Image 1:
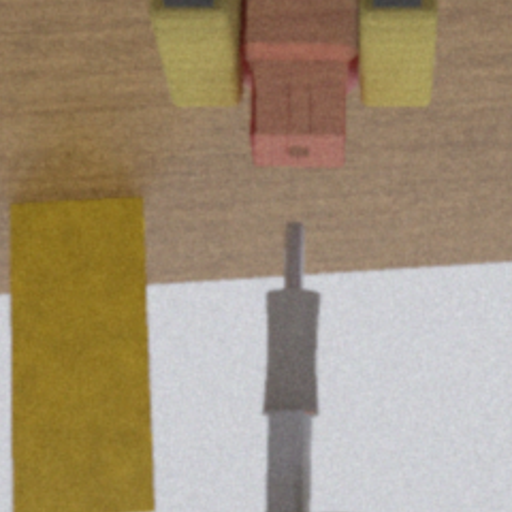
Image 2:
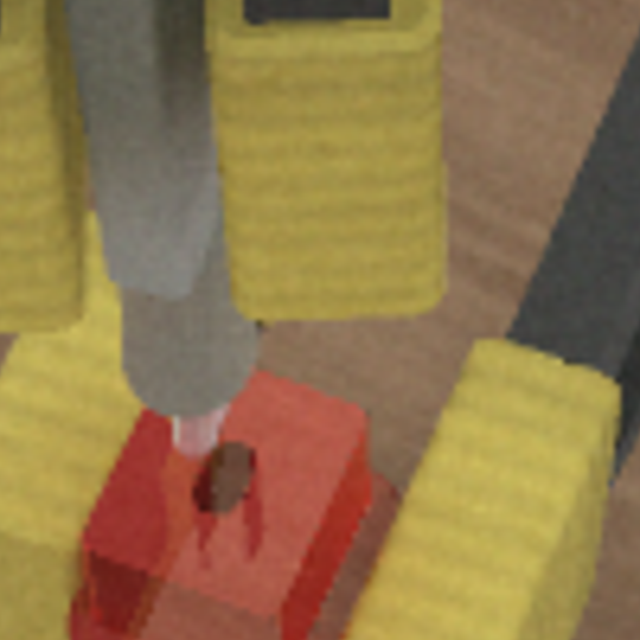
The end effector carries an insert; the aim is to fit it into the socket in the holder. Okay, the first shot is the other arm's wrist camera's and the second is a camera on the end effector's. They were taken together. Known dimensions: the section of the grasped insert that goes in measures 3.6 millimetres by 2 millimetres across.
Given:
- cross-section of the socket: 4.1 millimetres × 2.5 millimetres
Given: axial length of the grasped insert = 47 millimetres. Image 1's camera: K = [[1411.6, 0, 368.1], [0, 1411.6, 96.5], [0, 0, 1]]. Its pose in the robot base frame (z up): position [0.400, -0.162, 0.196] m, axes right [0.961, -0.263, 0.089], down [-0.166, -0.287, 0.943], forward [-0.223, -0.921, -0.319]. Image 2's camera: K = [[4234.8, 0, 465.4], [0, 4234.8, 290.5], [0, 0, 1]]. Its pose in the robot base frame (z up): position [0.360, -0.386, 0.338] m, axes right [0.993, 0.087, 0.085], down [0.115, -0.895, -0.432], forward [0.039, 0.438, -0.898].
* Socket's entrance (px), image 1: (298, 151)
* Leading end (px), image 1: (294, 225)
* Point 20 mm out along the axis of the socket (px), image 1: (294, 331)
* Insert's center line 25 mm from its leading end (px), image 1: (289, 458)
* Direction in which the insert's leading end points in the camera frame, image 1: [0.01, -0.95, 0.33]
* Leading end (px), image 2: (200, 424)
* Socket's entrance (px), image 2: (224, 477)
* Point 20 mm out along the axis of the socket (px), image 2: (202, 279)
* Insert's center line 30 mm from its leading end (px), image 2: (157, 93)
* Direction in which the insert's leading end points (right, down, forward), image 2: [0.00, 0.47, 0.88]
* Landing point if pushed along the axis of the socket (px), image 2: (209, 499)
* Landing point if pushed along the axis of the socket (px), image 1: (296, 155)

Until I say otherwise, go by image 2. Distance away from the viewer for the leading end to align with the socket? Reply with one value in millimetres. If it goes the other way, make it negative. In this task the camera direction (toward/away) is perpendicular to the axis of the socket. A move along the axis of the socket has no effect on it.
1

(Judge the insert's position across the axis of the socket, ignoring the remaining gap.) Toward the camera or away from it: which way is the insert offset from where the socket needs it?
Toward

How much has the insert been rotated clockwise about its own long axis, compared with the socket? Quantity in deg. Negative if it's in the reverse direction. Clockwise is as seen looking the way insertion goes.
-7

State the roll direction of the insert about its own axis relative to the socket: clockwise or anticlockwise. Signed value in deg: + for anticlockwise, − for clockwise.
7

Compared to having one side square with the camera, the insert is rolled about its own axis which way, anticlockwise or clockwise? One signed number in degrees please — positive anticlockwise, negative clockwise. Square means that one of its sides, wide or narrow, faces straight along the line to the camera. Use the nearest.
-23

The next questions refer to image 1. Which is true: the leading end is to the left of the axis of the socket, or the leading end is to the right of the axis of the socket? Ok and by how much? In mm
0 mm
